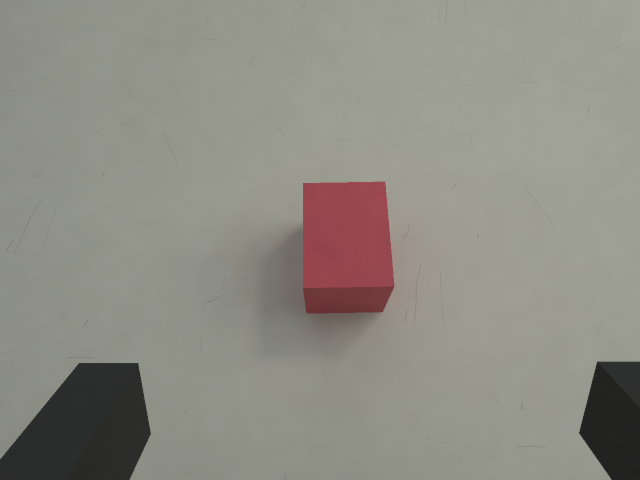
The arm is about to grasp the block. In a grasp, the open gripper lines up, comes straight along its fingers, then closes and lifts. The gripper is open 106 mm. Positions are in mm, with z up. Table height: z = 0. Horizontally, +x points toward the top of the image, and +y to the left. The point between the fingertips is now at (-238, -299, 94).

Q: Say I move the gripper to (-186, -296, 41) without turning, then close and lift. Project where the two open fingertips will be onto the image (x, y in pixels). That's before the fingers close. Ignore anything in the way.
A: (209, 271) and (476, 270)

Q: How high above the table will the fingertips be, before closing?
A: 41 mm

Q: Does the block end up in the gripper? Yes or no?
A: Yes
